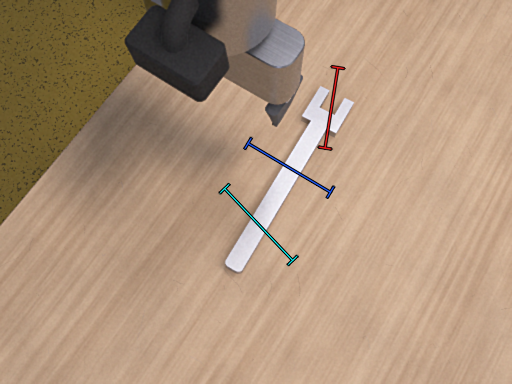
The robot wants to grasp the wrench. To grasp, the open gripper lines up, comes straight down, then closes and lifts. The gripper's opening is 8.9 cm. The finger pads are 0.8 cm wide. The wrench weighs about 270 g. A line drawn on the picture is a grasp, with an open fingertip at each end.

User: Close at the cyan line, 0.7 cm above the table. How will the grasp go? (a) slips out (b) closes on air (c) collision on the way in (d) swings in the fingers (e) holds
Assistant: d
